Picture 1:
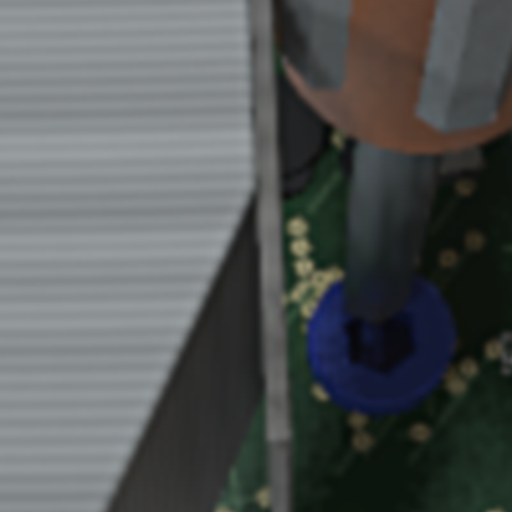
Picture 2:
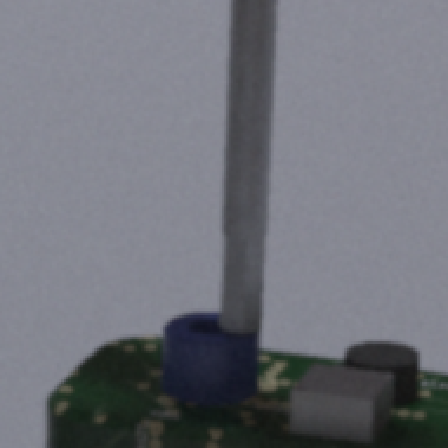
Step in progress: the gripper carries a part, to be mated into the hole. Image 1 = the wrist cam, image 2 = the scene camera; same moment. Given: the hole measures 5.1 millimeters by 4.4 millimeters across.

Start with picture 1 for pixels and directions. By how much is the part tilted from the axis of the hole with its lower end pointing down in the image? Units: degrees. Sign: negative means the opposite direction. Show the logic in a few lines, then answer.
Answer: Lower end at (374, 293)
50 mm back along its center line: (402, 131)
If it were straight, that would be at (406, 144)
The difference has a component of 12.8 px up in the image
At about 19.19 px/mm, that's 12.8 / 19.19 = 0.7 mm
Its top leans asin(0.7 / 50) = 1° that way, so its lower end points down in the image
Final answer: 1
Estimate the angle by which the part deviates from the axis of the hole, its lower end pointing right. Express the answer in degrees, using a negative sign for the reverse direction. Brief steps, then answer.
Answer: Lower end at (374, 293)
50 mm back along its center line: (402, 131)
If it were straight, that would be at (406, 144)
The difference has a component of 3.0 px left
At about 20.2 px/mm, that's 3.0 / 20.2 = 0.1 mm
Its top leans asin(0.1 / 50) = 0° that way
Final answer: 0
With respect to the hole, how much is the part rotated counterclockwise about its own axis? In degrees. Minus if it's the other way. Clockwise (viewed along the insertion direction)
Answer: -6
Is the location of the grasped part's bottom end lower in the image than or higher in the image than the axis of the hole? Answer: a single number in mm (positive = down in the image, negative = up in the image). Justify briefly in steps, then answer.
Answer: Lower end at (374, 293), hole at (381, 335)
Gap along the axis ≈ 0.2 mm
Pushed straight in, it lands at (374, 293)
Its miss has a component of 42.2 px up in the image
Scale that way ≈ 14.41 px/mm
Offset = 42.2 / 14.41 = 2.9 mm
Final answer: -2.9
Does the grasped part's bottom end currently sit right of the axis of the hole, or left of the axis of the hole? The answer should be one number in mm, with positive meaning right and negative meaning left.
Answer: -0.4
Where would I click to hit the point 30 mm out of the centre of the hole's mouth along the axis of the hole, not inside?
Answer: (399, 264)
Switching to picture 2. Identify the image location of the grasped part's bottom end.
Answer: (240, 328)
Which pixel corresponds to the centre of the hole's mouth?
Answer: (211, 326)
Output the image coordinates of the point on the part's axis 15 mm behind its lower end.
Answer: (246, 183)
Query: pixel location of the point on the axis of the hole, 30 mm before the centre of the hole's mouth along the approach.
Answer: (219, 34)
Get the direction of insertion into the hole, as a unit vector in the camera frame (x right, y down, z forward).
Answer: [0.00, 0.95, 0.31]
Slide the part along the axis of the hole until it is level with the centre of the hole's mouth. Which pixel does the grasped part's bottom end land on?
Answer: (240, 330)
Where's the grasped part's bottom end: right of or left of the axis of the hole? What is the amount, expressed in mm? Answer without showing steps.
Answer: 2.8 mm right
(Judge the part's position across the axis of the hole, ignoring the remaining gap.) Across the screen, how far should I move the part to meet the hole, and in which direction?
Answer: 2.8 mm to the left
